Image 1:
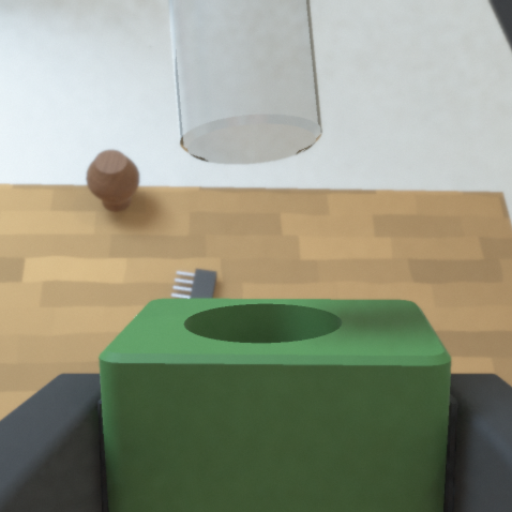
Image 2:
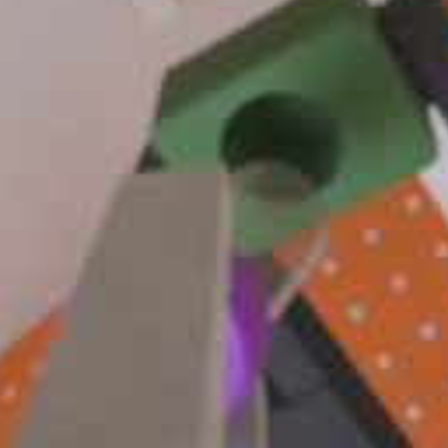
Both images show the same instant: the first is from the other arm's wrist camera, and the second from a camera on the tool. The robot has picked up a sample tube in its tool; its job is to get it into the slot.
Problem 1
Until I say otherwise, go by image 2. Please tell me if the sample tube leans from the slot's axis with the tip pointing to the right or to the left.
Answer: Right
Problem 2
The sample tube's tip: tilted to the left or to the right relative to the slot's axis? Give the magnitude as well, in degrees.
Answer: Right, 14.3°
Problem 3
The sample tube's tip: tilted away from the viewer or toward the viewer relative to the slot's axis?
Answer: Away
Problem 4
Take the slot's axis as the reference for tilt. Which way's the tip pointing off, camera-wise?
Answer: Away from the camera.
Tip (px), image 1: (251, 145)
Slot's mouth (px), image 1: (263, 321)
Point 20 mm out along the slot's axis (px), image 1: (262, 195)
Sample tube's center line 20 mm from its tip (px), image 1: (240, 19)
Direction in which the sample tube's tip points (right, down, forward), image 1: [0.09, 0.99, -0.08]
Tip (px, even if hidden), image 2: (271, 218)
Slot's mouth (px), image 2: (281, 148)
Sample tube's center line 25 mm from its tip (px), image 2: (231, 261)
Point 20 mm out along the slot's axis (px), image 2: (280, 196)
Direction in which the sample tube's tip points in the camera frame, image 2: [0.30, -0.20, 0.93]
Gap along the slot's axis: 27 mm
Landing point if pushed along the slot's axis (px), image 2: (273, 150)
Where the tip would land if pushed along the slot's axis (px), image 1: (254, 320)
